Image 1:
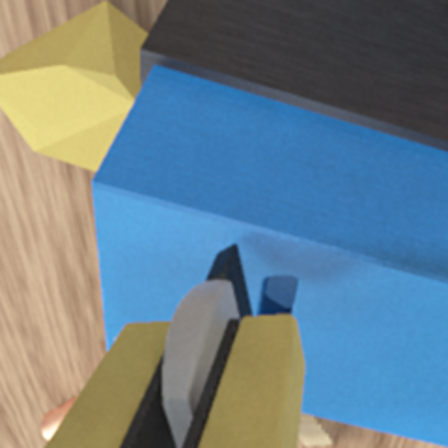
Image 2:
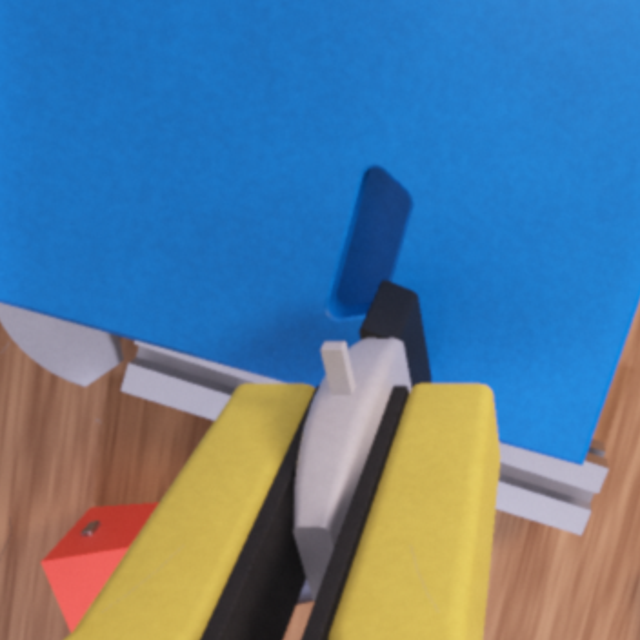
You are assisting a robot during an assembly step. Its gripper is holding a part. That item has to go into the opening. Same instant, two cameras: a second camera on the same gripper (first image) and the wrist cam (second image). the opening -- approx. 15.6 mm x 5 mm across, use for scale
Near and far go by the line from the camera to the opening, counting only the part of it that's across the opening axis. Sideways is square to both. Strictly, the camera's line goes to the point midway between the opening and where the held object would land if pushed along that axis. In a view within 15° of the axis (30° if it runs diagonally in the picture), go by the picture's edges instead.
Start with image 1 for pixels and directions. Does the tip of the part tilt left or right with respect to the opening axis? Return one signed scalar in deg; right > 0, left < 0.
0
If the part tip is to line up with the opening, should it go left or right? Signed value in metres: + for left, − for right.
-0.0065
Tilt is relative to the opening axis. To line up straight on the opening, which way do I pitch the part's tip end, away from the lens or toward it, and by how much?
Toward the lens, 21°
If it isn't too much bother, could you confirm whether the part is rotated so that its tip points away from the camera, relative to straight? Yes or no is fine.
Yes
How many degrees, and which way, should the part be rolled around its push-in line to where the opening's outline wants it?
21° clockwise.
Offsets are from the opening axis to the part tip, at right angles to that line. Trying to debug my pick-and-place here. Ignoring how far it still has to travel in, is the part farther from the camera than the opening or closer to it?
Closer
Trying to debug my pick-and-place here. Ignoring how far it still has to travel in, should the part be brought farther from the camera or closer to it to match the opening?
Farther
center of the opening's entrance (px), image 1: (276, 305)
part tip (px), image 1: (235, 284)
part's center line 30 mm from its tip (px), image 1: (186, 420)
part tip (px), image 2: (409, 337)
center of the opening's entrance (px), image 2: (370, 248)
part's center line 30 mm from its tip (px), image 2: (325, 554)
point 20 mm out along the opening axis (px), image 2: (337, 294)
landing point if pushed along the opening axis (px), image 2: (412, 329)
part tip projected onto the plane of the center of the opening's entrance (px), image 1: (241, 268)
